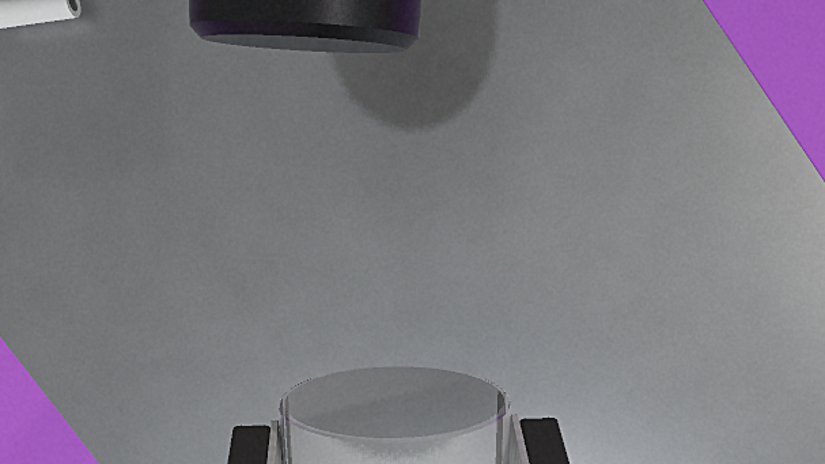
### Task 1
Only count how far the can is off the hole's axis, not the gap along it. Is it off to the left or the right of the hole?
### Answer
left

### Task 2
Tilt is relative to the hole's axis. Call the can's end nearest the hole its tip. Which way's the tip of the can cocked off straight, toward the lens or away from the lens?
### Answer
Away

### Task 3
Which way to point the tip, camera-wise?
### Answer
Toward the camera.

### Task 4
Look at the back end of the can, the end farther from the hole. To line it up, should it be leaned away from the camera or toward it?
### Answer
Away

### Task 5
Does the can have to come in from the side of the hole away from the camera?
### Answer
Yes

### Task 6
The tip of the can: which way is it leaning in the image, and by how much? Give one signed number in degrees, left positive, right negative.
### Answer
5°

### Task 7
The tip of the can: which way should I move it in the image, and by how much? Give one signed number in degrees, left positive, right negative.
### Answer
-5°
